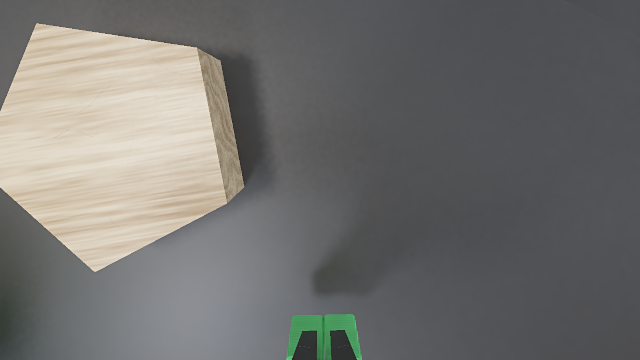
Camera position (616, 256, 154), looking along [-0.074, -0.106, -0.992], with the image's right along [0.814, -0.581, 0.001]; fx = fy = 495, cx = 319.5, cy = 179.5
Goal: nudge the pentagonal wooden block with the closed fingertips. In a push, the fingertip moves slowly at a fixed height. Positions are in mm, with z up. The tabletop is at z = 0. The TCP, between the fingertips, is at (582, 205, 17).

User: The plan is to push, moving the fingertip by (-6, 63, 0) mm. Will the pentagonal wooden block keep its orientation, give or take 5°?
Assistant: No
